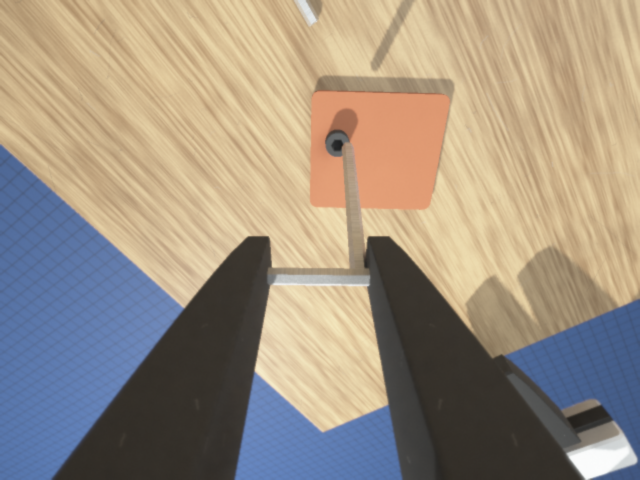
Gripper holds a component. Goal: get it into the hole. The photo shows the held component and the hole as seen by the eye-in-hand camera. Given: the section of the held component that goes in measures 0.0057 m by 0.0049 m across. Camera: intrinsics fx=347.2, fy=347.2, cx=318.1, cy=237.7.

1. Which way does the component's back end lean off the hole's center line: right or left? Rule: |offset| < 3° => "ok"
ok
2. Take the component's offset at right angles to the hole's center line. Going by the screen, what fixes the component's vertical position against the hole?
Bring it lower
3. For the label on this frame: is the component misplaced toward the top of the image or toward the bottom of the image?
Top
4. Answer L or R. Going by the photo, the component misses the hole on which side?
R
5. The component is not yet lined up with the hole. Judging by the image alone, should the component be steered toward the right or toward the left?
Toward the left
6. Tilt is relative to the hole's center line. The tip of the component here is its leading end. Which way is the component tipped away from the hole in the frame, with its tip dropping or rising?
rising
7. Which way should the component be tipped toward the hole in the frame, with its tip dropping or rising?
dropping
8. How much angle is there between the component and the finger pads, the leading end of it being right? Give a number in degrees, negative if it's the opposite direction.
+0.9
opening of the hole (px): [337, 145]
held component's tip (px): [347, 146]
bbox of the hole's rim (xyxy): [331, 139, 343, 150]
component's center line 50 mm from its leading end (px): [353, 214]
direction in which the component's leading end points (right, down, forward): [0.02, -0.69, 0.72]
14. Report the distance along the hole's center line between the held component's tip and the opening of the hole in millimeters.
Can't tell exactly from nearly end-on: about 0 to 20 mm. A look from the side would settle it.
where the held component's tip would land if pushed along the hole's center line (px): [346, 141]
